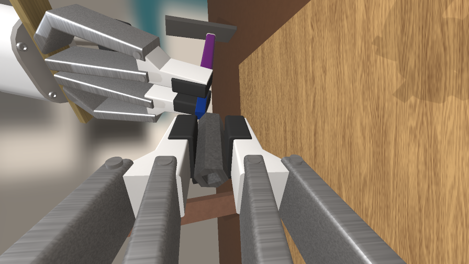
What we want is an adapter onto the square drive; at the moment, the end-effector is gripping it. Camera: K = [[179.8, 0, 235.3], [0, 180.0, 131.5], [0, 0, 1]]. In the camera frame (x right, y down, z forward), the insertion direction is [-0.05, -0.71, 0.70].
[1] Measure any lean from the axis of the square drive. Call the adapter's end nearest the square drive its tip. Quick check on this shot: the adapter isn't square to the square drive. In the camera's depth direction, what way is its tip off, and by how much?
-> Away from the camera, 5°

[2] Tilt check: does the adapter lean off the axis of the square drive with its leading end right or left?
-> Left

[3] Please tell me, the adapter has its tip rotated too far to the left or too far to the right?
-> Too far to the left.

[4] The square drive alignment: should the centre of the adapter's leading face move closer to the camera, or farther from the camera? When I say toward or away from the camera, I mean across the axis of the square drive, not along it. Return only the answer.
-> Farther

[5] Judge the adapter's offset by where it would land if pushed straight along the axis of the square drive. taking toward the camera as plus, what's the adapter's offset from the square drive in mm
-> +3.0 mm

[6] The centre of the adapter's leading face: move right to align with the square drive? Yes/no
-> No

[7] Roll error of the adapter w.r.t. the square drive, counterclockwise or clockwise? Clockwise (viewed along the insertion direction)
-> Counterclockwise

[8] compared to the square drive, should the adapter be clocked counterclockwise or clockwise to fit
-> clockwise
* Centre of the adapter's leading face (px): (210, 121)
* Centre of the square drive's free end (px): (199, 116)
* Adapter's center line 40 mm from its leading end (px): (211, 175)
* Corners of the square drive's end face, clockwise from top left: (194, 111), (205, 112), (204, 120), (194, 119)
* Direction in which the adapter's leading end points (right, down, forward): [-0.11, -0.64, 0.76]
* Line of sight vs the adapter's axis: 37 degrees
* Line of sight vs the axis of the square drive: 41 degrees
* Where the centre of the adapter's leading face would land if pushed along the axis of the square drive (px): (211, 113)
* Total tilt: 6 degrees
